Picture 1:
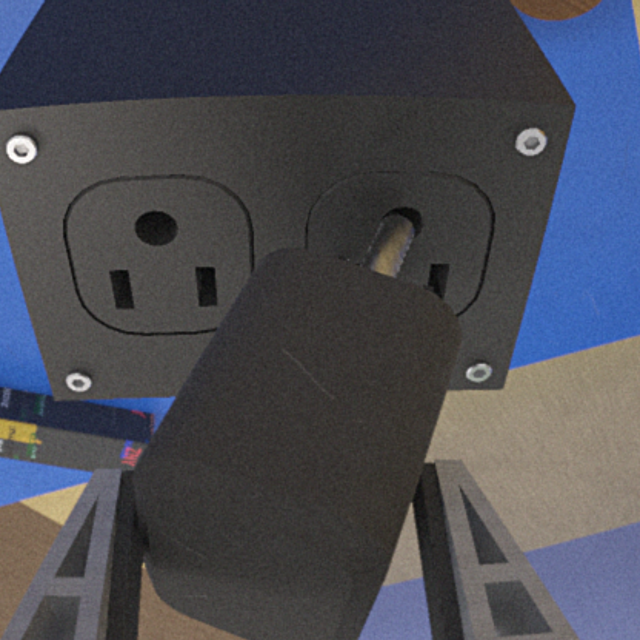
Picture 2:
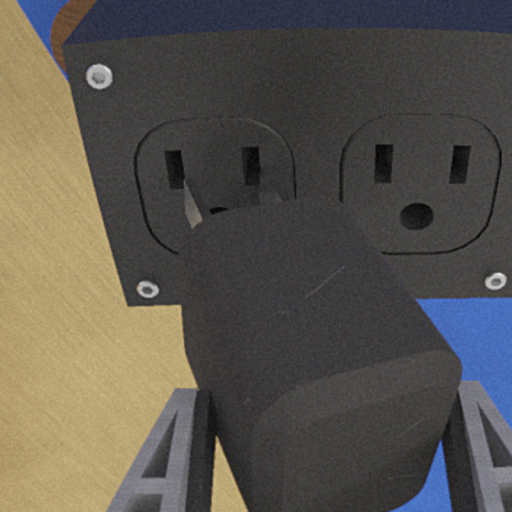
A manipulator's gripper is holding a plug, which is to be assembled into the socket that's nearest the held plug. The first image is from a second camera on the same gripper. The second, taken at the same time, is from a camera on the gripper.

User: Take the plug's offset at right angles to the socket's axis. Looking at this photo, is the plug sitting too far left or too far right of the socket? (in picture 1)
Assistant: It's sitting too far left.

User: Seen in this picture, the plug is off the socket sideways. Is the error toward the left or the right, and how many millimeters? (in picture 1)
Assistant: Toward the left, 1.3 mm

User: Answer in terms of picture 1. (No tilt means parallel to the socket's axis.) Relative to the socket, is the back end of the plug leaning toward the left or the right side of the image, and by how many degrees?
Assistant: Toward the left side, 21 degrees

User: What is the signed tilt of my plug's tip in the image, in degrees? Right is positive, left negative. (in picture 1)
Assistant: 21°

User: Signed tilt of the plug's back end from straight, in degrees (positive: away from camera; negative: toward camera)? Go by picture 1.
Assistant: -5°

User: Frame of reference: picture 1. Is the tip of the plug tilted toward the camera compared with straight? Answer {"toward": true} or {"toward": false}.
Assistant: {"toward": false}

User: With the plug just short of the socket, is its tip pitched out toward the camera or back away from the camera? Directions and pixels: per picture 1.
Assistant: Back away from the camera

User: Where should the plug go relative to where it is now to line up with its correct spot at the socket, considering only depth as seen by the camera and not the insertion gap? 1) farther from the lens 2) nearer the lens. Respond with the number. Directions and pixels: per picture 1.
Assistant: 1

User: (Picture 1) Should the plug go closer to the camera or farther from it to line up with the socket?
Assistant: Farther

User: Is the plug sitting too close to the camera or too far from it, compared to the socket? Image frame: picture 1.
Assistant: Too close

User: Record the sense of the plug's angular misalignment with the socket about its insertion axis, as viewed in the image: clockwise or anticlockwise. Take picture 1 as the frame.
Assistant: clockwise

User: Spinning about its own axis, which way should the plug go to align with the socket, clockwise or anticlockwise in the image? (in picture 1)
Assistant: It should go anticlockwise.
